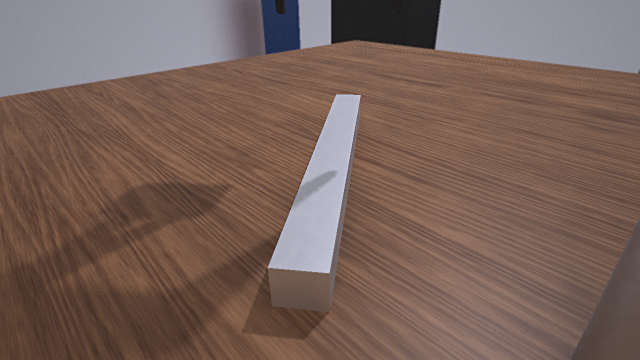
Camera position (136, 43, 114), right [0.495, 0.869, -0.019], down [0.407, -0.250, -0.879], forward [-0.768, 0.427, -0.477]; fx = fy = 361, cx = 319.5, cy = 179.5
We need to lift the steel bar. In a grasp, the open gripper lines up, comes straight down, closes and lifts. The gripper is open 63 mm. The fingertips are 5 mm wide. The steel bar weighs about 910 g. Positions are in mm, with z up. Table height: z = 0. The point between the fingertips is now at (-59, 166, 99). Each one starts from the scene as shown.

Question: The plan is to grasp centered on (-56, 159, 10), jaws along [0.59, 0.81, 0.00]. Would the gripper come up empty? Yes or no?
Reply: No

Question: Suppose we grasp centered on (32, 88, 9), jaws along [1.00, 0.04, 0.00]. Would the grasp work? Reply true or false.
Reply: false

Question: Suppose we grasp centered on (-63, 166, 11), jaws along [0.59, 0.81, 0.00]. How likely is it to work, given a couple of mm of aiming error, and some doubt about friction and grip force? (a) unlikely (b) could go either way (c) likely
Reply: c
